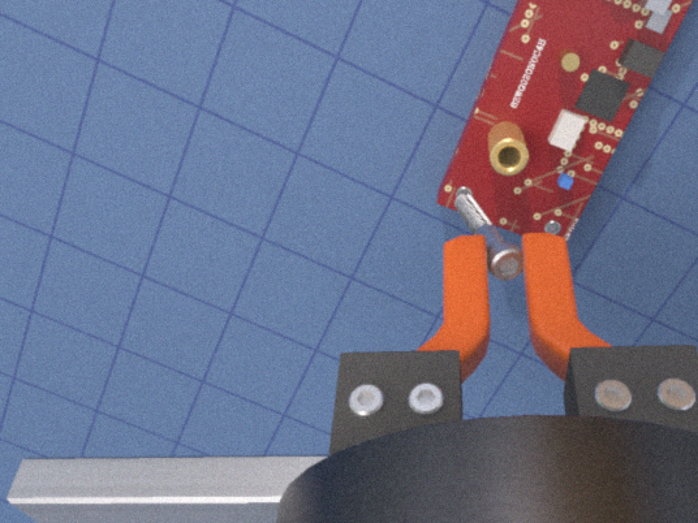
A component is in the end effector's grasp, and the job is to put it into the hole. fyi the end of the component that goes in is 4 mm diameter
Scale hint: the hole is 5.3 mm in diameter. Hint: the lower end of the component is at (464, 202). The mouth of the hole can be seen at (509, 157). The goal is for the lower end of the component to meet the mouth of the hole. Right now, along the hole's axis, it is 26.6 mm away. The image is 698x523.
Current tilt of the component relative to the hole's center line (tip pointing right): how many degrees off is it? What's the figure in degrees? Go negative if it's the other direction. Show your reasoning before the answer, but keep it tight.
Tip at (464, 202)
20 mm back along its center line: (499, 252)
If it were straight, that would be at (464, 243)
The difference has a component of 33.4 px right
At about 5.89 px/mm, that's 33.4 / 5.89 = 5.7 mm
Its tail end leans asin(5.7 / 20) = 17° that way, so its tip points left
Answer: -17
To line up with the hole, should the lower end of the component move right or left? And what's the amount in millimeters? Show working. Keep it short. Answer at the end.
Tip at (464, 202), hole at (509, 157)
Gap along the axis ≈ 26.6 mm
Pushed straight in, it lands at (463, 161)
Its miss has a component of 45.9 px left
Scale that way ≈ 4.38 px/mm
Offset = 45.9 / 4.38 = 10.5 mm
Answer: right, 10.5 mm
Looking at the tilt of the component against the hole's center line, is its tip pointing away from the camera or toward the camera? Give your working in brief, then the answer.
Tip at (464, 202)
20 mm back along its center line: (499, 252)
If it were straight, that would be at (464, 243)
The difference has a component of 15.5 px away from the camera
At about 5.35 px/mm, that's 15.5 / 5.35 = 2.9 mm
Its tail end leans asin(2.9 / 20) = 8° that way, so its tip points toward the camera
Answer: toward
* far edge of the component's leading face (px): (464, 211)
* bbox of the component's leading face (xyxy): [454, 192, 473, 211]
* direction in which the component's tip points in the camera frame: [-0.24, -0.50, 0.83]
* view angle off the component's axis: 32°
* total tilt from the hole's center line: 19°
